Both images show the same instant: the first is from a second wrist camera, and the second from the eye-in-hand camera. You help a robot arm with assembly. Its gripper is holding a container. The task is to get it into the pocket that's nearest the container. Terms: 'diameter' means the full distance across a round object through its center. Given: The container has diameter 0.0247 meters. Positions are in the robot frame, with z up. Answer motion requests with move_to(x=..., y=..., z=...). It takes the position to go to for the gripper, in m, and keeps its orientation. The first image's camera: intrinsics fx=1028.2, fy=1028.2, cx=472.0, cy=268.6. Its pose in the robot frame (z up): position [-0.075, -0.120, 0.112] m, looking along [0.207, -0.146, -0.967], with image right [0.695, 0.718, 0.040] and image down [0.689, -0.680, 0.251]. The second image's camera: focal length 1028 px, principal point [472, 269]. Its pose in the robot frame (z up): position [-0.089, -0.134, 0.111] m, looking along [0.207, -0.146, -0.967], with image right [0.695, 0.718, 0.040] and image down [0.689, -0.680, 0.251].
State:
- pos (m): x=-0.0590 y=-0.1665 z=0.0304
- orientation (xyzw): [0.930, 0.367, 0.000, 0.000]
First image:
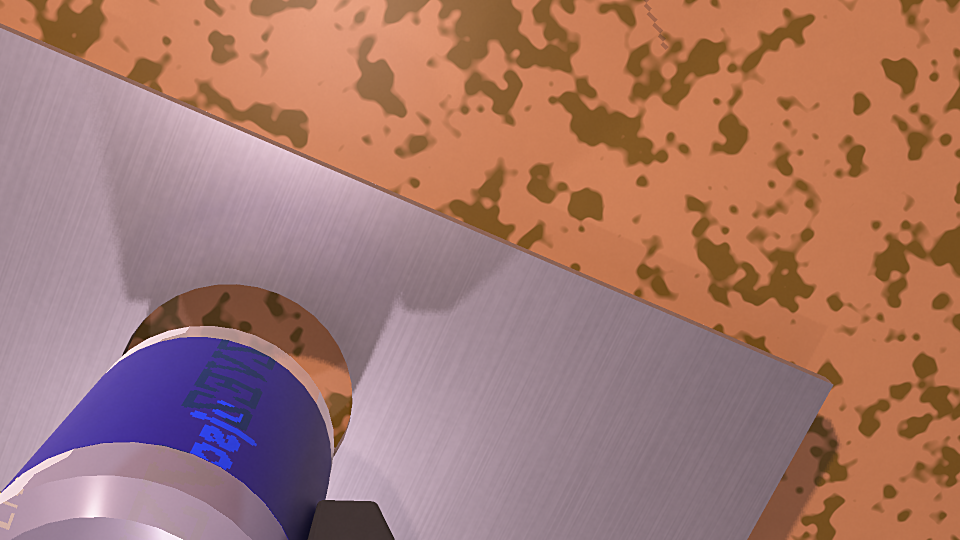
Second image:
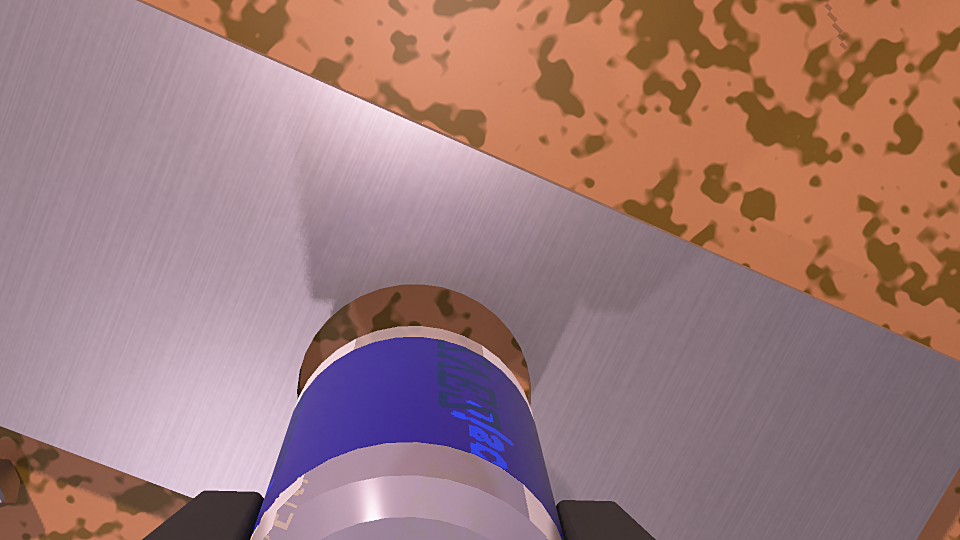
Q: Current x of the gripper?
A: -0.0590 m
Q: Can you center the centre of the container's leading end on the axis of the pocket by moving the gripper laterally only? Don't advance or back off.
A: move_to(x=-0.0588, y=-0.1667, z=0.0304)
